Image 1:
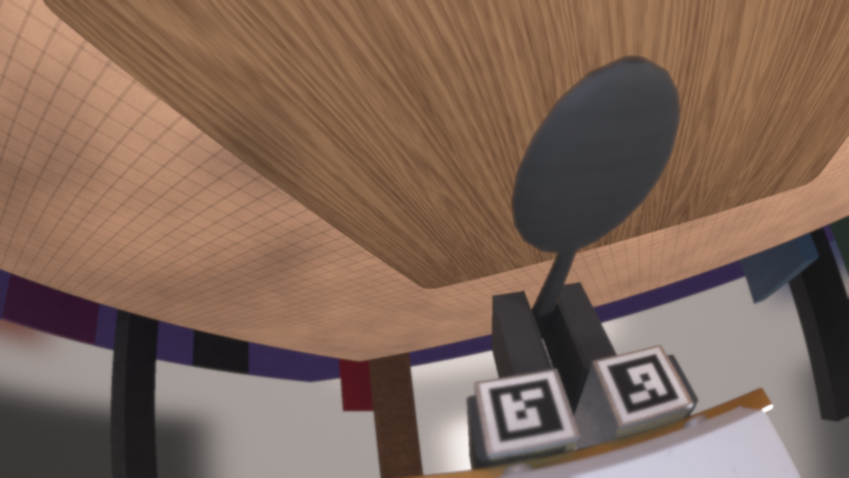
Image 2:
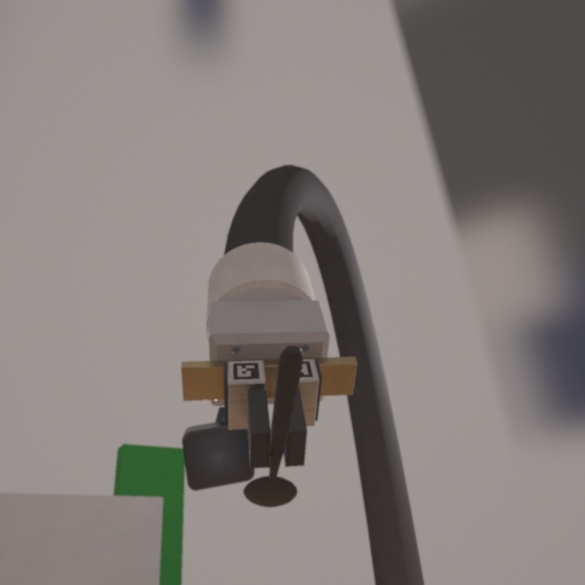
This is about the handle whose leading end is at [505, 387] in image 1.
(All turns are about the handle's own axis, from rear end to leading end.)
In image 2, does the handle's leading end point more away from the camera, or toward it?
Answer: toward

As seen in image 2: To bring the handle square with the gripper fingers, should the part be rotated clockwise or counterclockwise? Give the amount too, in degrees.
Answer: 5.6 degrees counterclockwise
